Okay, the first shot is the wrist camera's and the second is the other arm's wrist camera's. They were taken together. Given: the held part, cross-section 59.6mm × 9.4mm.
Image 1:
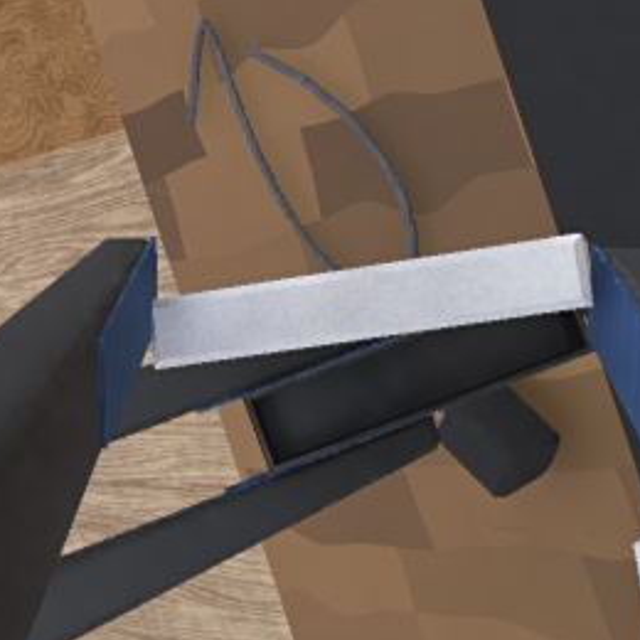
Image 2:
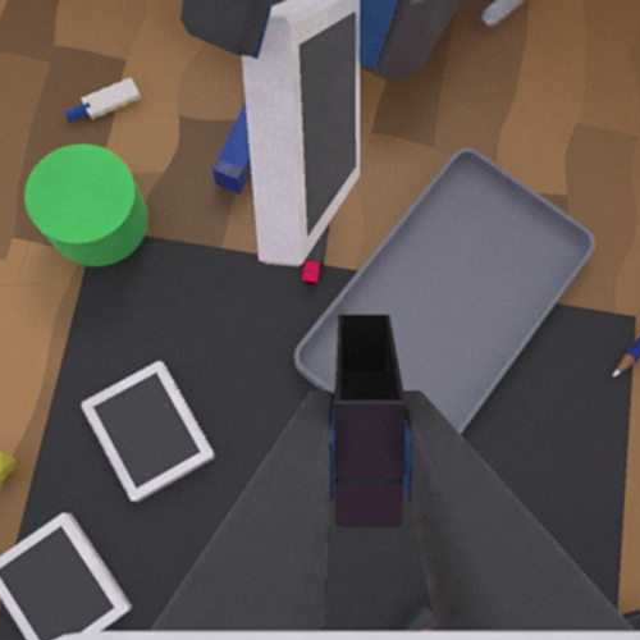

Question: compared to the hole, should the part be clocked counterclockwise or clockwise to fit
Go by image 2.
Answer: counterclockwise
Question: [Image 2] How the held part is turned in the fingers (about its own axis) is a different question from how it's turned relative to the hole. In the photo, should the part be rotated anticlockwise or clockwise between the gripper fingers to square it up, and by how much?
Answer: It should be rotated 10° clockwise between the fingers.
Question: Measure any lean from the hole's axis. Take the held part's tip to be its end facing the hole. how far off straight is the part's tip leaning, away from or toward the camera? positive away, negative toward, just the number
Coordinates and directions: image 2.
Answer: +11°
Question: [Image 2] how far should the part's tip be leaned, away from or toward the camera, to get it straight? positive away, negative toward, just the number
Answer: -11°
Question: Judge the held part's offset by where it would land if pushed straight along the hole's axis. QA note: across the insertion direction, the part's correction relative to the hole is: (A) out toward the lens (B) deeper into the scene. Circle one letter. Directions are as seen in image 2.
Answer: A
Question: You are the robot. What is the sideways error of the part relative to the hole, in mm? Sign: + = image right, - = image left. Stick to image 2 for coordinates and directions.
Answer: -12.6 mm
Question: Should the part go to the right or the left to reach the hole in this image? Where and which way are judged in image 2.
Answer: The right
